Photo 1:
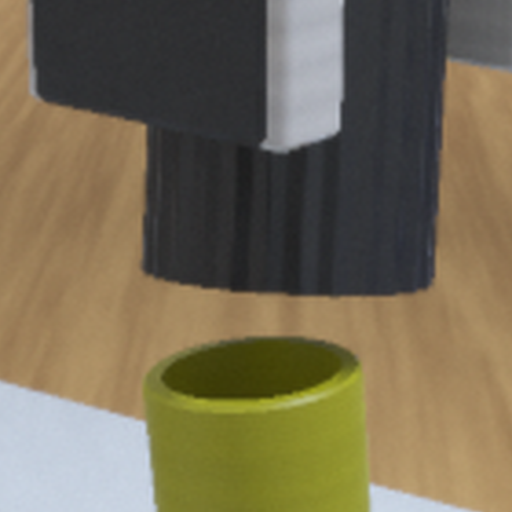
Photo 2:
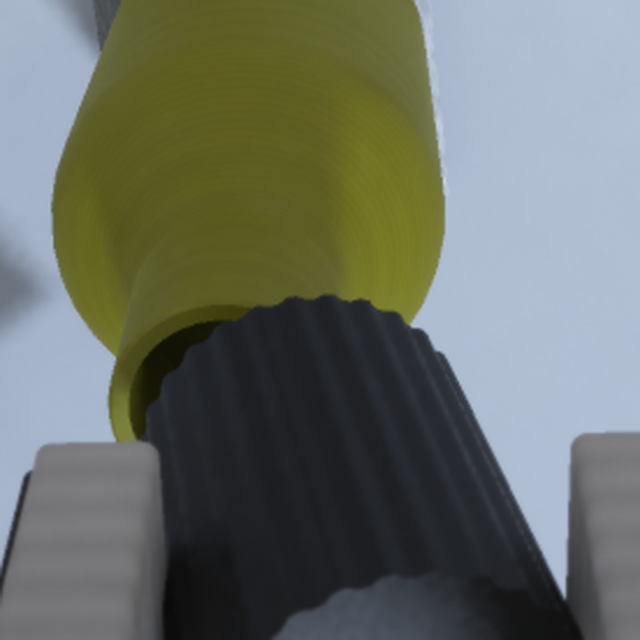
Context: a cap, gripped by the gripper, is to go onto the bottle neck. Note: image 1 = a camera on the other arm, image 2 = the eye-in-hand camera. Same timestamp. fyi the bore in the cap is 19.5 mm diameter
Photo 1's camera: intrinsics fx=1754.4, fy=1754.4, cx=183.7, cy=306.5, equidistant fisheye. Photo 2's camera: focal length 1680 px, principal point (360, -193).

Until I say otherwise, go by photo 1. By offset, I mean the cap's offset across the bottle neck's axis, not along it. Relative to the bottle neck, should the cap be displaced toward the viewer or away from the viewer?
Toward the viewer
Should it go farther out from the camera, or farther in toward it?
Farther in toward the camera, 5.0 mm.
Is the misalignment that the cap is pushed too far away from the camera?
Yes
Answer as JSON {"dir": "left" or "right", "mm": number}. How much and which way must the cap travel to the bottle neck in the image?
{"dir": "left", "mm": 3.5}
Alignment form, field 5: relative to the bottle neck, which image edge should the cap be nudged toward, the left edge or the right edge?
Left edge
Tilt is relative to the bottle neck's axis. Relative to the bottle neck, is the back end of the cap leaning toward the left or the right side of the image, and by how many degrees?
Toward the right side, 7 degrees
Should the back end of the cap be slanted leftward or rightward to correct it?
It should be slanted leftward.
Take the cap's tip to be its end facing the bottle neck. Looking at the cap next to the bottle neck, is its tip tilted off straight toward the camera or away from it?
Its tip is tilted off toward the camera.
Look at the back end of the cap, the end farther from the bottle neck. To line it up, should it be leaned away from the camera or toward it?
Toward it
